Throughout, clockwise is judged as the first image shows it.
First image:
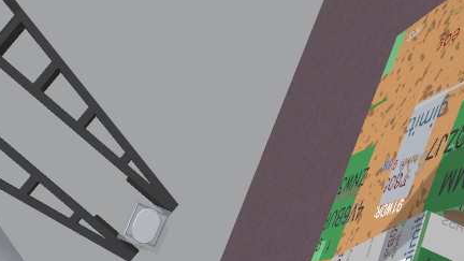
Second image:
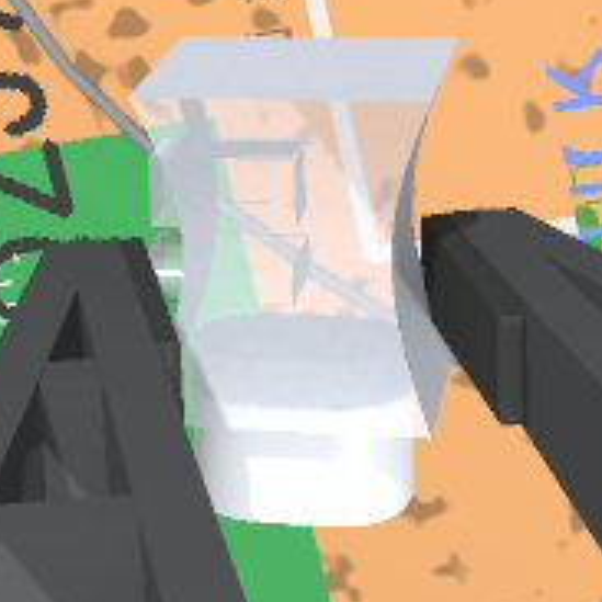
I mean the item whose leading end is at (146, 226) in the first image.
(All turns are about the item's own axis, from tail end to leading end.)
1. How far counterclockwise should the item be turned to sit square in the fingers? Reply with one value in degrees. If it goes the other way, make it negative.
-17

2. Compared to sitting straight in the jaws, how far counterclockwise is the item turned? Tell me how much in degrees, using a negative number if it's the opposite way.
17
